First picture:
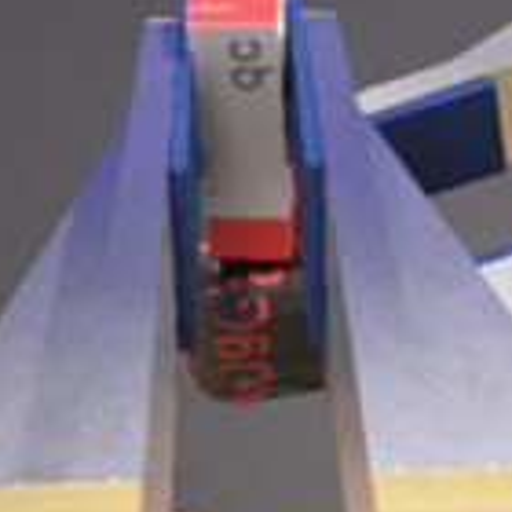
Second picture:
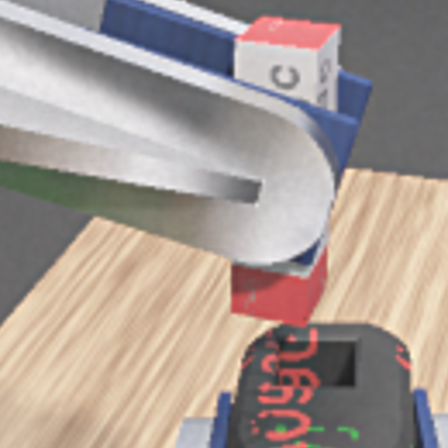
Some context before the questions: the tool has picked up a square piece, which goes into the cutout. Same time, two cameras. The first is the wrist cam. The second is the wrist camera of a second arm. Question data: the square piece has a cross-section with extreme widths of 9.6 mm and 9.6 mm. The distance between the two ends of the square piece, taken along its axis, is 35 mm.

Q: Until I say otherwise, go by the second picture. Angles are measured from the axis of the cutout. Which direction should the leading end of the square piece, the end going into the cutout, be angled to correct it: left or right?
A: right
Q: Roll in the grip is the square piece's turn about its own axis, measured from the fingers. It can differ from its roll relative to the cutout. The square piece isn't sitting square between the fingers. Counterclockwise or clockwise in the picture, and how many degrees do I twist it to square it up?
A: Counterclockwise, 5.6°
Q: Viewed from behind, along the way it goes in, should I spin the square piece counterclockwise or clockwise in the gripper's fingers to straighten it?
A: counterclockwise
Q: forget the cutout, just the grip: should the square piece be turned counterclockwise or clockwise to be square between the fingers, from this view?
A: counterclockwise
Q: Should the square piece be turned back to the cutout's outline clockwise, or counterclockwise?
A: counterclockwise
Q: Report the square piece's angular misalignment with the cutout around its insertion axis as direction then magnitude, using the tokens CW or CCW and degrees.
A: CW 12.8
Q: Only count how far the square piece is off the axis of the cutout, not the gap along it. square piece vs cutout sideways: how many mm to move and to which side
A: 4.3 mm, right
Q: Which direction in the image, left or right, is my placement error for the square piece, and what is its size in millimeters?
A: Left, 4.3 mm
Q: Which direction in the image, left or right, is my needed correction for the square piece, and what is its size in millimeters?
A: Right, 4.3 mm
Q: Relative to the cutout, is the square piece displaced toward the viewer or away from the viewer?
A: Away from the viewer
